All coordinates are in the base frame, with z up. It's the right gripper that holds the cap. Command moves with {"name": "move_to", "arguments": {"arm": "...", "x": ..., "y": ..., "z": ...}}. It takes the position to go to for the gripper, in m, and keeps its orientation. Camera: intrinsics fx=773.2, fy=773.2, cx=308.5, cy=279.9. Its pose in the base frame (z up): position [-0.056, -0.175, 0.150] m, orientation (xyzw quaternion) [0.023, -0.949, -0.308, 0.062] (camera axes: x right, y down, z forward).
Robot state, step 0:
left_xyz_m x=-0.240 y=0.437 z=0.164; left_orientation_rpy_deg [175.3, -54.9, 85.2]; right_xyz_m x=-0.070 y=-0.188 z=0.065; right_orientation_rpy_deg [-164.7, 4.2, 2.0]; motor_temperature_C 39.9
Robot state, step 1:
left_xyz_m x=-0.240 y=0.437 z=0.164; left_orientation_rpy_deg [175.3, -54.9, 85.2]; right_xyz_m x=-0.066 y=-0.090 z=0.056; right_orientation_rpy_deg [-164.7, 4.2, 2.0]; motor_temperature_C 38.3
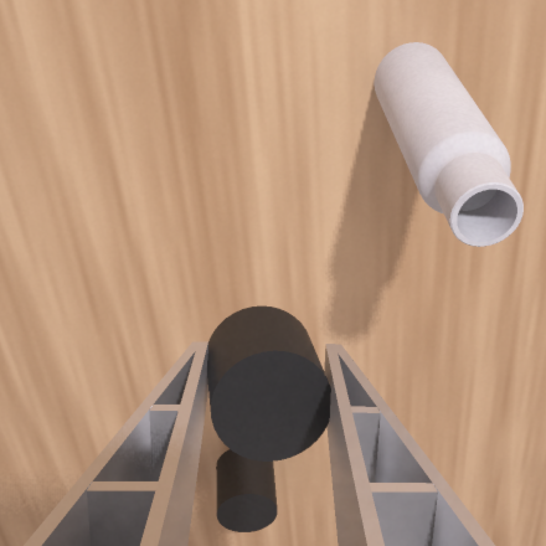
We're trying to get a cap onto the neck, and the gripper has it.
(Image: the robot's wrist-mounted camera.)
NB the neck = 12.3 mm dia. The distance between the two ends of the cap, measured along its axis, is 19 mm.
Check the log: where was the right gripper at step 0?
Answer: x=-0.070 y=-0.188 z=0.065

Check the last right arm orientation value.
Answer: [-164.7, 4.2, 2.0]

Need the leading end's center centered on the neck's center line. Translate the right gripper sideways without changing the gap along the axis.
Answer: {"name": "move_to", "arguments": {"arm": "right", "x": -0.103, "y": -0.114, "z": 0.056}}
